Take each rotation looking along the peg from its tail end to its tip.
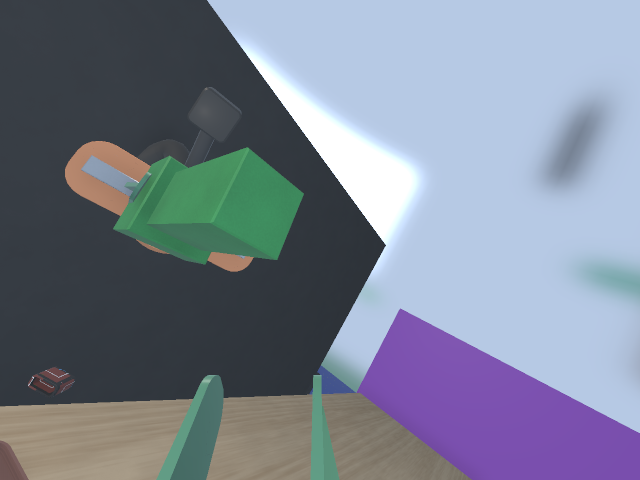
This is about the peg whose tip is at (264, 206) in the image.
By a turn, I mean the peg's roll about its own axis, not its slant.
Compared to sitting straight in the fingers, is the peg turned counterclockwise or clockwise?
Clockwise
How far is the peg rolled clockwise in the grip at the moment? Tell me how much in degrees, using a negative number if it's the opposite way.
4
